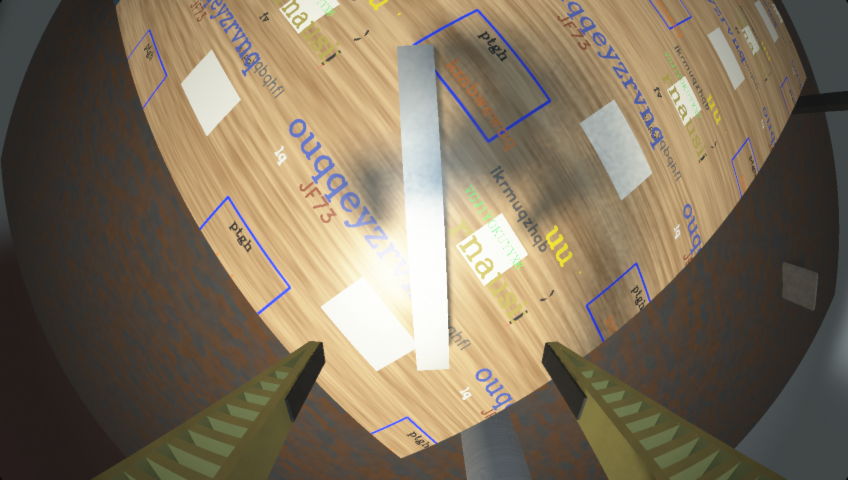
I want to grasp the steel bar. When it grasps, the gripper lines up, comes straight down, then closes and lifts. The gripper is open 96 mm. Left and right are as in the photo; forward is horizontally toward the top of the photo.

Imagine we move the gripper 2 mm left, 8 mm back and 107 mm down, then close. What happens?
It swings in the fingers, since they grip too far from its center of mass.

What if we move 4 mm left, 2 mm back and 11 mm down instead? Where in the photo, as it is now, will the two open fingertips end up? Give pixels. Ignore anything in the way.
(324, 343) and (527, 345)

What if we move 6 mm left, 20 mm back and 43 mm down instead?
(340, 343) and (503, 344)

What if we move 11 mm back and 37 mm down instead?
(346, 335) and (517, 336)

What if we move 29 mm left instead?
(266, 345) and (479, 357)

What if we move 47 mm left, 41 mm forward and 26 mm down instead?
(249, 247) and (436, 250)

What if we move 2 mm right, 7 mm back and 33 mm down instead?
(347, 333) and (523, 333)

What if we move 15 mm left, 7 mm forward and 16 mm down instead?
(303, 320) and (503, 325)
